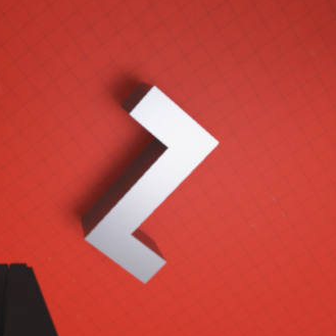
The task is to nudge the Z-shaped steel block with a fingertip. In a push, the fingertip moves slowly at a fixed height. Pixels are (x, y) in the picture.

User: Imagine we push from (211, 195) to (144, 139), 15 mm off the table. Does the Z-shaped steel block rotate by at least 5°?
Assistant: Yes.
